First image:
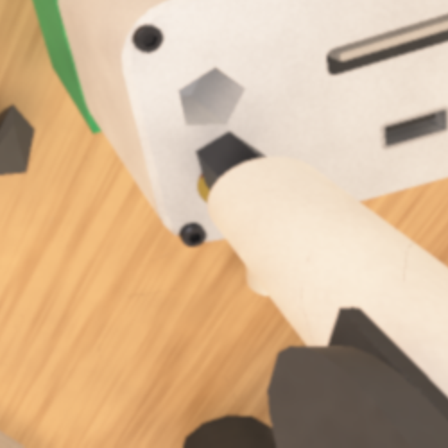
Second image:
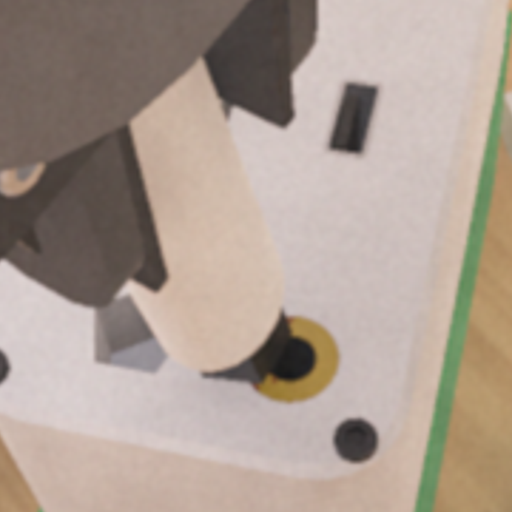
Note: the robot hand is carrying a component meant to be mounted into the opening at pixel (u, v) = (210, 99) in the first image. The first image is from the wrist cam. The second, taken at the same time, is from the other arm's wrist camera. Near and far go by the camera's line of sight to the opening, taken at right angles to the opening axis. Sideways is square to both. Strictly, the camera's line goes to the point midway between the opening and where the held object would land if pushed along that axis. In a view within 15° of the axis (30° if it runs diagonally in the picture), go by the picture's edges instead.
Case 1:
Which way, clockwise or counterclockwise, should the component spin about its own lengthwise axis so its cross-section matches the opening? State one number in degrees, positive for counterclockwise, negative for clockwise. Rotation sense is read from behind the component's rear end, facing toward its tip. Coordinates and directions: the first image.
-2

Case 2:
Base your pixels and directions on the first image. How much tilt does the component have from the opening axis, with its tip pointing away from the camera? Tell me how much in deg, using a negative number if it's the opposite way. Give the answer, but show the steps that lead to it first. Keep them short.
Tip at x=225, y=159
30 mm back along its center line: x=331, y=264
If it were straight, that would be at x=350, y=278
The difference has a component of 21.1 px towards the camera
At about 5.44 px/mm, that's 21.1 / 5.44 = 3.9 mm
Its rear end leans asin(3.9 / 30) = 7° that way, so its tip points away from the camera
Answer: 7

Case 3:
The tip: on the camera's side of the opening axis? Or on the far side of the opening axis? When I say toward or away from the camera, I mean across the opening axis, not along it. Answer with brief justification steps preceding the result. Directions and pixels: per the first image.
The first image: tip at x=225, y=159, opening at x=210, y=99
The second image: tip at x=242, y=344, opening at x=137, y=329
Let g be the gap along the axis, d the offset away from the first image's camera, and s the offset downward in the first image
s ≈ 7.1 mm
In the first image it looks 9.9 mm out along the axis: 0.63 g + 0.77 d - 0.04 s = 9.9
In the second image it looks 12.3 mm across the axis (right is positive): 1.0 d - 0.02 s = 12.3
Solving: g = 1.0 mm, d = 12.4 mm
Answer: Far side
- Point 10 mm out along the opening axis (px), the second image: x=125, y=291
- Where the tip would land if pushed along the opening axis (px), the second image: x=243, y=347
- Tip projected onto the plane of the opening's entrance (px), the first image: x=223, y=157
